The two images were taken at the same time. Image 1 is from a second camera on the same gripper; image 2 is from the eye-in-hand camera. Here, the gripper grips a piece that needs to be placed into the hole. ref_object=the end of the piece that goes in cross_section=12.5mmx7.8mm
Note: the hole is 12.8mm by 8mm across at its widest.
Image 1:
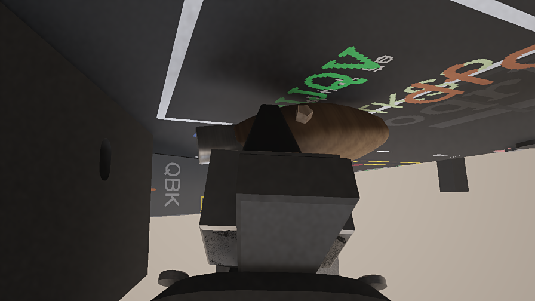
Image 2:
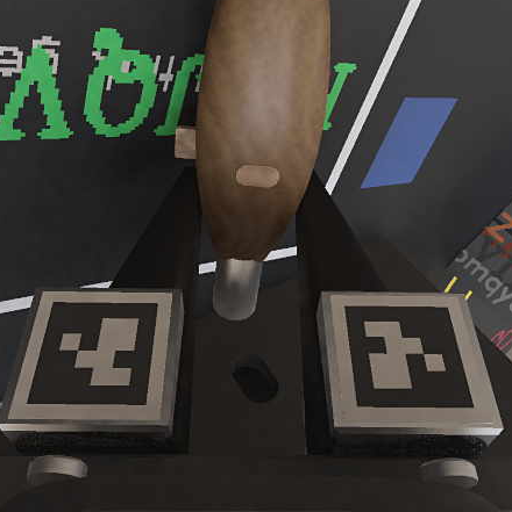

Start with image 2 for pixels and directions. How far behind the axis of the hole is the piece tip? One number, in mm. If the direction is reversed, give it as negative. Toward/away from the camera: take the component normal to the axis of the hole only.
0.3
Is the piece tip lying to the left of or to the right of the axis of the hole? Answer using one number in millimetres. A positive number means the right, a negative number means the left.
-5.5
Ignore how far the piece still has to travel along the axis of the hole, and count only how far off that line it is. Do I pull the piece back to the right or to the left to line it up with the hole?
right
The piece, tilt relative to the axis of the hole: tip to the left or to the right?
left
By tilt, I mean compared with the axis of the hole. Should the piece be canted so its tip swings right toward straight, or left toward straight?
Right
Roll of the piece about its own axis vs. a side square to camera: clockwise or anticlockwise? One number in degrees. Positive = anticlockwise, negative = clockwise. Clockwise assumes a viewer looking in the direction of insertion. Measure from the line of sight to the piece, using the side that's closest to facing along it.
5
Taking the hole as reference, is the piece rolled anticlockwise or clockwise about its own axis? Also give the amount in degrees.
clockwise, 31°
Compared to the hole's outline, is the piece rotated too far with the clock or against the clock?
with
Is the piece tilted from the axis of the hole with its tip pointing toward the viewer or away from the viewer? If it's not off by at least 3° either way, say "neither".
toward
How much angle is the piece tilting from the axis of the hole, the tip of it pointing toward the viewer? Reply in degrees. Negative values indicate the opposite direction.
10
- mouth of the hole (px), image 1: [105, 159]
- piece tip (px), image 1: [197, 145]
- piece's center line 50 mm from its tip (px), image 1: [345, 133]
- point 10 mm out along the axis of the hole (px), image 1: [140, 159]
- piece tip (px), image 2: [234, 297]
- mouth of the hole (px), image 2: [254, 377]
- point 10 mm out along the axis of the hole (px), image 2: [257, 352]
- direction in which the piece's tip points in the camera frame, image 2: [-0.11, 0.81, 0.57]
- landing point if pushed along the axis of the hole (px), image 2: [229, 373]
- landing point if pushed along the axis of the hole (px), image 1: [100, 145]
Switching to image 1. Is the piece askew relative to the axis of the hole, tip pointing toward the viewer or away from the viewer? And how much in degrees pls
toward, 9°
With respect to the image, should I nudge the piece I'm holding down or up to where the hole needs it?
down
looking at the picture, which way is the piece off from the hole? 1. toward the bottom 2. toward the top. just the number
2
